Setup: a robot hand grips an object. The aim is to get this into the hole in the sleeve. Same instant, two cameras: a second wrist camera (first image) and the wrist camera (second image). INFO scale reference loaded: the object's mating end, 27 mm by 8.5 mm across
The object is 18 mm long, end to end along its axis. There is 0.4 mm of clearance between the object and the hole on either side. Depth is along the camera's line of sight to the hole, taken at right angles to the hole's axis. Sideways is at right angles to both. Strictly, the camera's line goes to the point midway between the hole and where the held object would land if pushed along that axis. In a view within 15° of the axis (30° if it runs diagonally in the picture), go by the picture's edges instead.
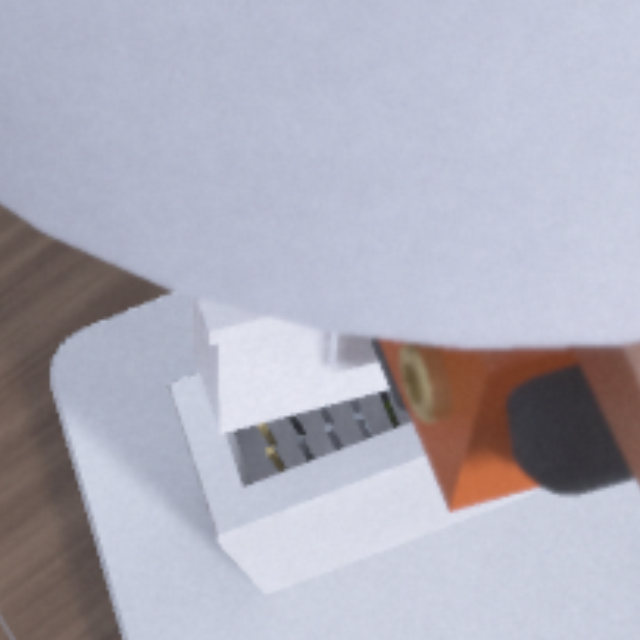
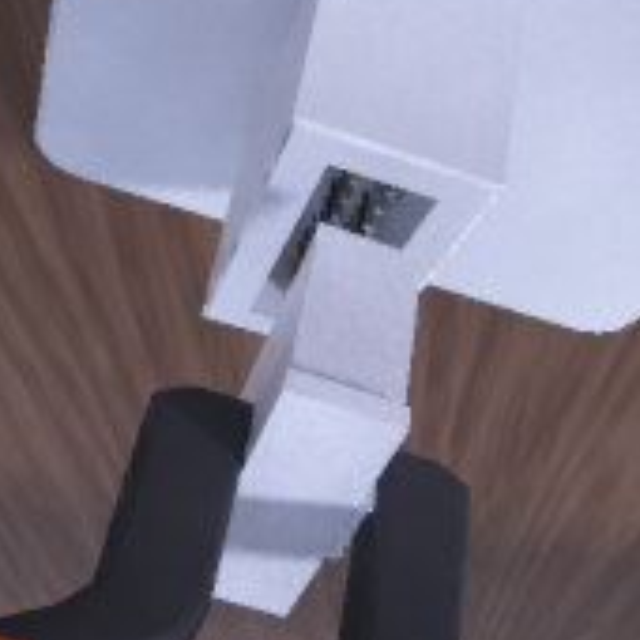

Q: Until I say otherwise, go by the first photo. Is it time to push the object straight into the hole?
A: No. Swing the object's rear end 15° to the left and 2° toward the viewer, pivoting on its leading end. Then slide it straight in.
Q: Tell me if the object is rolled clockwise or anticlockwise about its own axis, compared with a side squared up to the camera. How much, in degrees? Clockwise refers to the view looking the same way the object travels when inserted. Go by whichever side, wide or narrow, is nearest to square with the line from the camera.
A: 25° anticlockwise
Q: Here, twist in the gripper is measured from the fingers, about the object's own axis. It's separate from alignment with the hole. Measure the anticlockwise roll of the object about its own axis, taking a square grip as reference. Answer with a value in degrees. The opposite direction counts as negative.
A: 0
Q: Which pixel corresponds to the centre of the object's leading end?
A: (351, 357)
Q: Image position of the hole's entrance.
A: (364, 391)
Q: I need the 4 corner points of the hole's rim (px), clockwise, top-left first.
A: (214, 402), (485, 296), (522, 379), (243, 487)
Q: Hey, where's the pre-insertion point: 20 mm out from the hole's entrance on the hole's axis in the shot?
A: (325, 303)
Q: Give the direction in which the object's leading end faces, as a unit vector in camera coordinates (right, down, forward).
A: [0.00, 0.50, 0.87]
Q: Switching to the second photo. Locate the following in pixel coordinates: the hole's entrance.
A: (333, 262)
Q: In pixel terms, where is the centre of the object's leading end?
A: (318, 343)
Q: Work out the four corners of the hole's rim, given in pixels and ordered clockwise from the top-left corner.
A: (327, 164), (438, 200), (338, 338), (248, 312)
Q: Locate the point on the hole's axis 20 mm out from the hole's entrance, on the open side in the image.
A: (292, 470)
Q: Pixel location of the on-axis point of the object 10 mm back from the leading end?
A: (300, 434)
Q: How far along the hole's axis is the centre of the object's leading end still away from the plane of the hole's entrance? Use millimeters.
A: 8 mm
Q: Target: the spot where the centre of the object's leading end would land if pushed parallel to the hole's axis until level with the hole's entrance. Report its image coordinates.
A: (334, 261)
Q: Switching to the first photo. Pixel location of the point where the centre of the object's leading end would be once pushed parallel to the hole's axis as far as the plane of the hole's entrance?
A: (366, 390)
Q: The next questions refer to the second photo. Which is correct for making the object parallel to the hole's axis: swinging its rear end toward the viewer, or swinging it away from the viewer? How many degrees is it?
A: 15° away
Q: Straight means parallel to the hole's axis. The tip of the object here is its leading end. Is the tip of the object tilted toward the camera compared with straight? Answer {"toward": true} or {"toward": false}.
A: {"toward": false}
